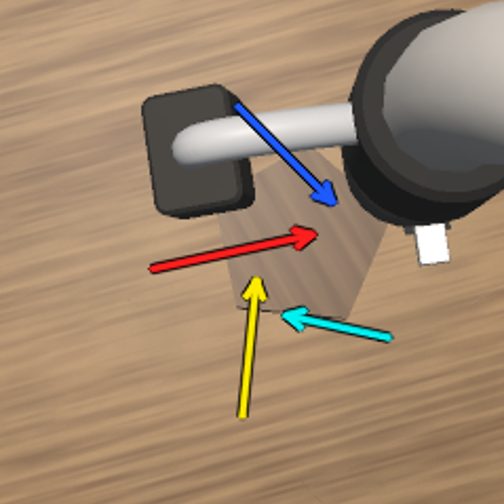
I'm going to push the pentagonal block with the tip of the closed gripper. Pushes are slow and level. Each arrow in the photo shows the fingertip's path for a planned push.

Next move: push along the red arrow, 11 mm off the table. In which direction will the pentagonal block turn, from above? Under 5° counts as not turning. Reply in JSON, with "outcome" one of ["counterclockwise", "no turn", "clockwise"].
{"outcome": "no turn"}

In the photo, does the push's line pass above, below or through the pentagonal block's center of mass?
Through it

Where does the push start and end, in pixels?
From [152, 268] to [312, 234]
